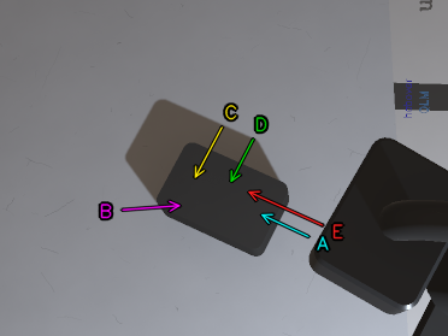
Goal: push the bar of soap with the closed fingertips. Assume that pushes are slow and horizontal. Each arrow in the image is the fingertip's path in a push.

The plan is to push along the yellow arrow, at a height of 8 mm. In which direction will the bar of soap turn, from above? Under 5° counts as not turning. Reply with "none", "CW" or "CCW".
CCW
